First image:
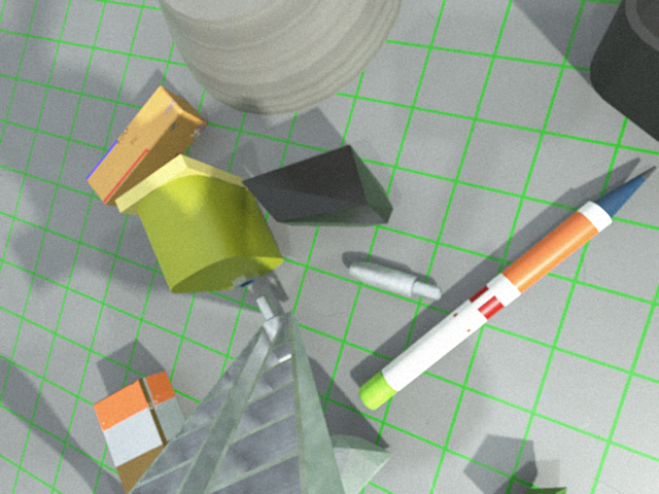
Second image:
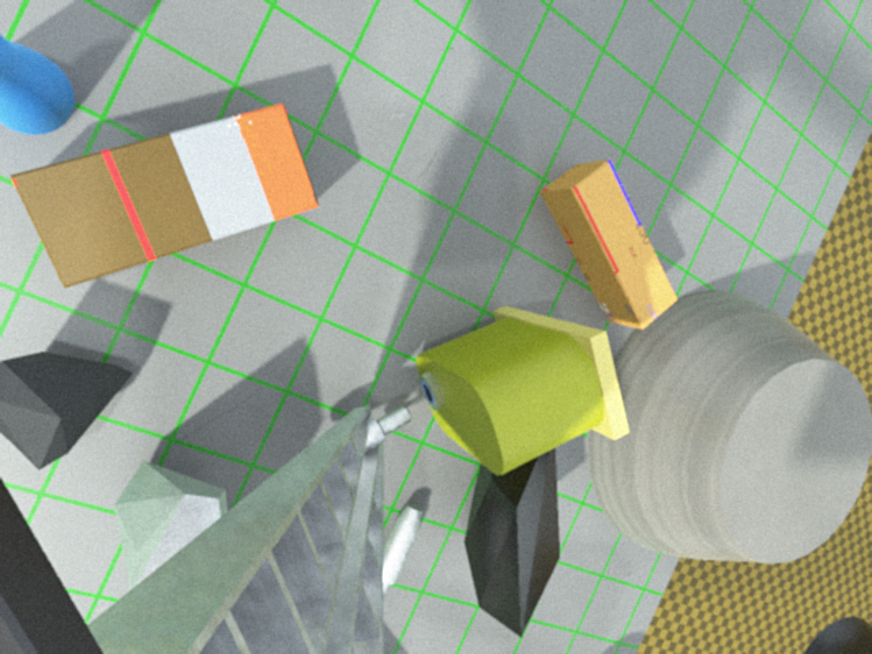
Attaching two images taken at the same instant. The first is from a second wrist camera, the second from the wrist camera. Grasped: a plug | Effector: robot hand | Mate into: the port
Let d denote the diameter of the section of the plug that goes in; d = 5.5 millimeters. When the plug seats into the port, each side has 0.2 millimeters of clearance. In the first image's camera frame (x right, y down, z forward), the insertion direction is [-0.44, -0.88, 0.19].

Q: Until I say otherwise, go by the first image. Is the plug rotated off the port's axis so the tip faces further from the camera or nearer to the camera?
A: further
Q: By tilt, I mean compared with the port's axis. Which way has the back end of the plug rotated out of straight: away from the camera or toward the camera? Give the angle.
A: Toward the camera, 5.3°
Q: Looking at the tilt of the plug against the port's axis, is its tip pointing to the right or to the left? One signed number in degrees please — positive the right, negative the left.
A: -0.9
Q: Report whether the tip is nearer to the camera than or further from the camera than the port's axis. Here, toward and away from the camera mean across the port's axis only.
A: nearer
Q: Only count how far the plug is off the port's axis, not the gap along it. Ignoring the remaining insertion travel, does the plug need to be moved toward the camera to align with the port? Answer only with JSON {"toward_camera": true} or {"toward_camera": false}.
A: {"toward_camera": false}
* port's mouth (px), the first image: [246, 283]
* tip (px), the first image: [261, 296]
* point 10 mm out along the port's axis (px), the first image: [256, 305]
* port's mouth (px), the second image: [428, 393]
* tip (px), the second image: [408, 412]
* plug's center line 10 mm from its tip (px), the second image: [380, 428]
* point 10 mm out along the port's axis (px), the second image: [399, 405]
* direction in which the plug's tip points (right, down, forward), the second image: [0.84, -0.42, 0.35]
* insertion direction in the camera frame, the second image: [0.88, -0.36, 0.30]
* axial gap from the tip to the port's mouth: 8 mm
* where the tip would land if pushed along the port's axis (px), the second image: [431, 402]
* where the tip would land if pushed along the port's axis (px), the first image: [253, 279]
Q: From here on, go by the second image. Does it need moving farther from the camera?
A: No.
